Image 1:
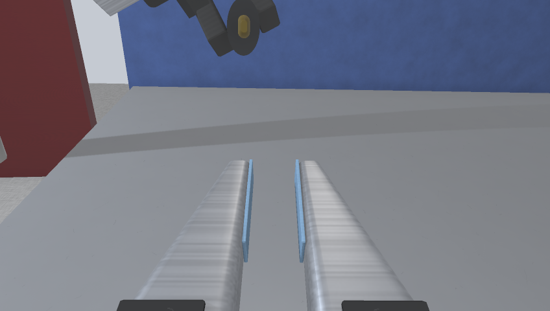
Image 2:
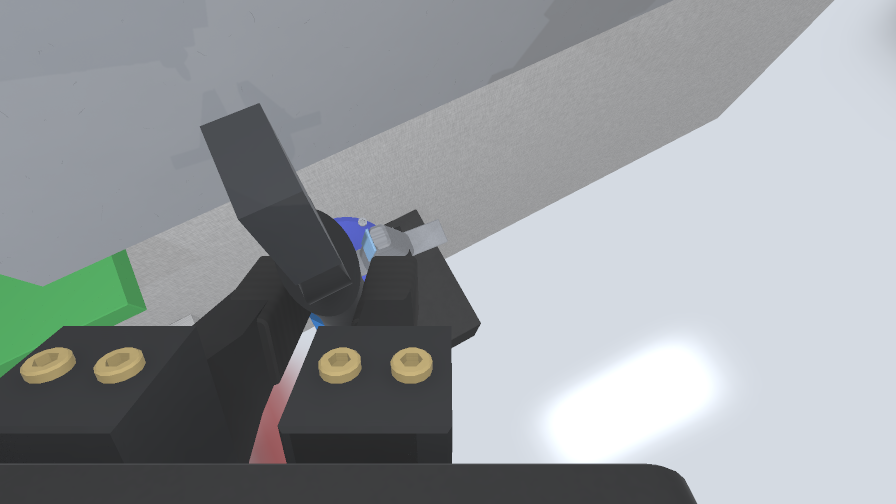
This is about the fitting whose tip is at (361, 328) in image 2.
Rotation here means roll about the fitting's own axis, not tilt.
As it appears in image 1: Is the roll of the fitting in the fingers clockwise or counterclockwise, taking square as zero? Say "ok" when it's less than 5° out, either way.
Clockwise
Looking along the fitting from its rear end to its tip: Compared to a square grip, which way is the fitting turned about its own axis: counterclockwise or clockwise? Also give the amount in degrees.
Counterclockwise, 29°
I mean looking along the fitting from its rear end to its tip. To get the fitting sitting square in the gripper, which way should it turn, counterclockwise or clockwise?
Clockwise
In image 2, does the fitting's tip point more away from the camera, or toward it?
Away
